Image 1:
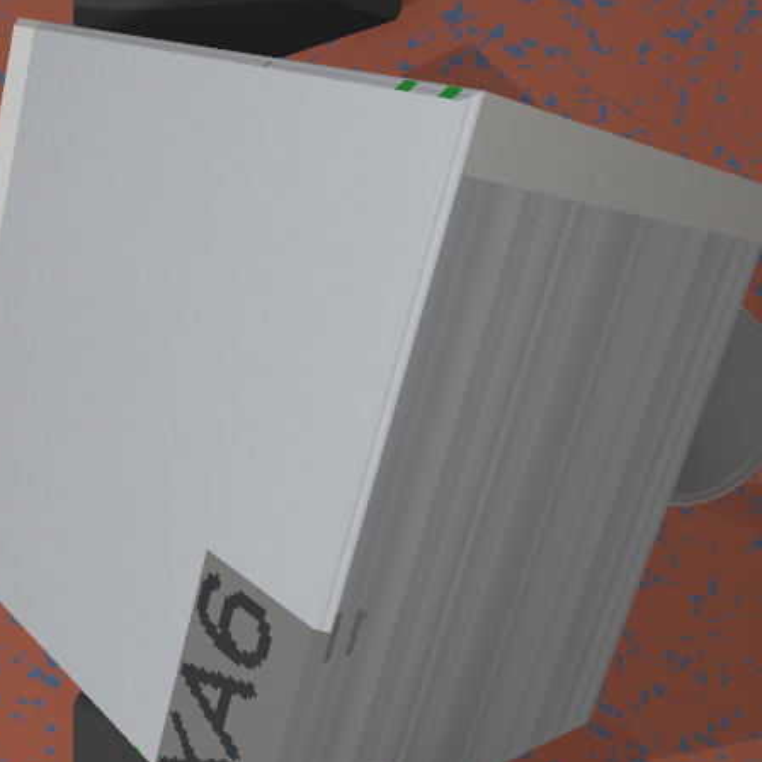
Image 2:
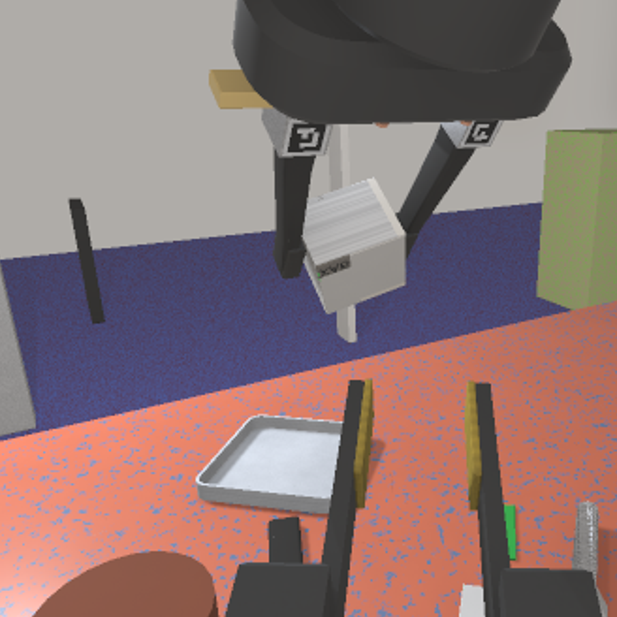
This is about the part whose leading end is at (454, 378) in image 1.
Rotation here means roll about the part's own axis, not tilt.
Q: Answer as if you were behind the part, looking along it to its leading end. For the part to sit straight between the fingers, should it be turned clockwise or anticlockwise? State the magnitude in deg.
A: 19 degrees anticlockwise
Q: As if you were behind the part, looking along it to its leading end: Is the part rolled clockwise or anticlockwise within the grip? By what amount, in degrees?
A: 19 degrees clockwise
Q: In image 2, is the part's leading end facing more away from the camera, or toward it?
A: toward
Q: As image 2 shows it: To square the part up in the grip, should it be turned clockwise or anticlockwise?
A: clockwise
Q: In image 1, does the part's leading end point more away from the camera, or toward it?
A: away
